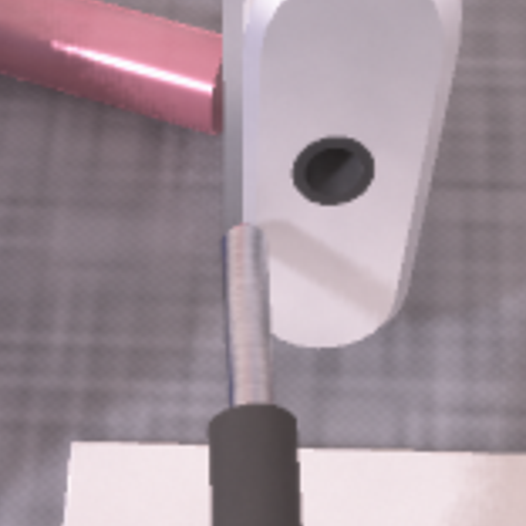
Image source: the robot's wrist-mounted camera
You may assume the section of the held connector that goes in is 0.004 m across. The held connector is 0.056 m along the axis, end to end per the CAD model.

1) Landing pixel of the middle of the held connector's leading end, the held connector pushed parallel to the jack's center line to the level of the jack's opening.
(244, 218)
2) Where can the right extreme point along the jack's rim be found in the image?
(361, 171)
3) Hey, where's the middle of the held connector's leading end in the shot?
(243, 235)
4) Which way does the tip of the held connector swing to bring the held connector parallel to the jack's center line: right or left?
Right
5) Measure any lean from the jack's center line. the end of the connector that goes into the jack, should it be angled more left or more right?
right
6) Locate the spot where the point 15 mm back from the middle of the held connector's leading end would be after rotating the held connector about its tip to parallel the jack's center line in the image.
(238, 381)
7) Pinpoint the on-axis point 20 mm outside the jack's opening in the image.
(331, 376)
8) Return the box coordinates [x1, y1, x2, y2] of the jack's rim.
[304, 147, 362, 195]
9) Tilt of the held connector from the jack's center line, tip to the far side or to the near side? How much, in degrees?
Near side, 7°
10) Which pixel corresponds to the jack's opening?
(333, 171)
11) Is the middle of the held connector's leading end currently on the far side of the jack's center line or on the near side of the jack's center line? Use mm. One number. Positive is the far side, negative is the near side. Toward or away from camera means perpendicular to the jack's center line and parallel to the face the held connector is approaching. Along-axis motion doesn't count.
+5
